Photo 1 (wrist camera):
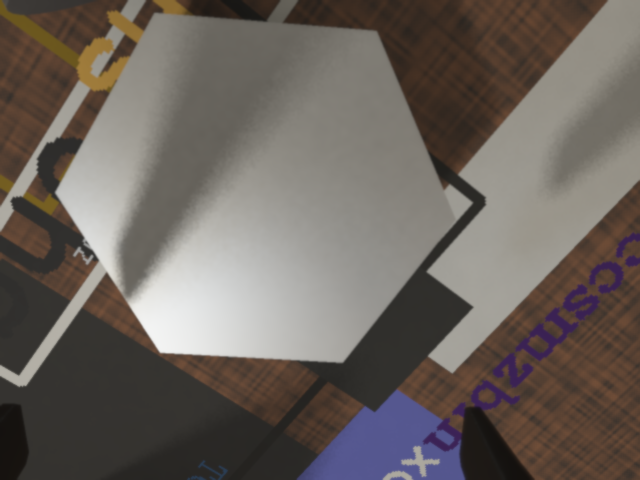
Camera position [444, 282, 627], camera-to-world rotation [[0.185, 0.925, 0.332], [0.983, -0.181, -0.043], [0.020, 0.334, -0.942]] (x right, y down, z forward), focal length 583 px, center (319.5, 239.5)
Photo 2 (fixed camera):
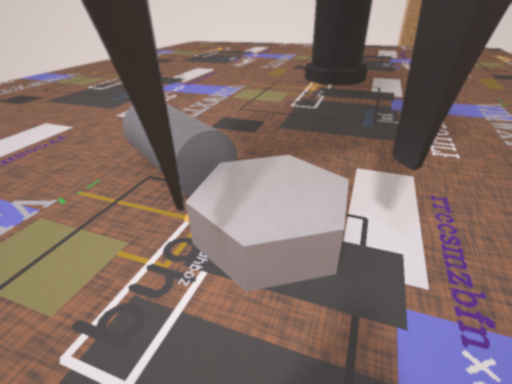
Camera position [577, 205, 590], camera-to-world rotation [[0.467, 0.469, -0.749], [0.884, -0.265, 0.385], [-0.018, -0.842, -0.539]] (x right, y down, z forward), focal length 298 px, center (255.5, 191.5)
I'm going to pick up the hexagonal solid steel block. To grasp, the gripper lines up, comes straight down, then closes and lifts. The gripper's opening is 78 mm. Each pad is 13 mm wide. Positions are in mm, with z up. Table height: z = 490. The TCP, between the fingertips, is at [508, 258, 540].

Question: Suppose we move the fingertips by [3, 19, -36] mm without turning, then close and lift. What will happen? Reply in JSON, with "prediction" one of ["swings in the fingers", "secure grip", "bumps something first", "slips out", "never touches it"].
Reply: {"prediction": "bumps something first"}

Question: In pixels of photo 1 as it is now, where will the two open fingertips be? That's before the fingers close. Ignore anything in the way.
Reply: [175, 327] and [503, 330]

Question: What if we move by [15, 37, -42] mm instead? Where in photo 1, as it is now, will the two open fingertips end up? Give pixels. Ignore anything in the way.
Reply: [264, 344] and [572, 347]

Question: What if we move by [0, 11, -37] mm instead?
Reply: [141, 321] and [470, 325]
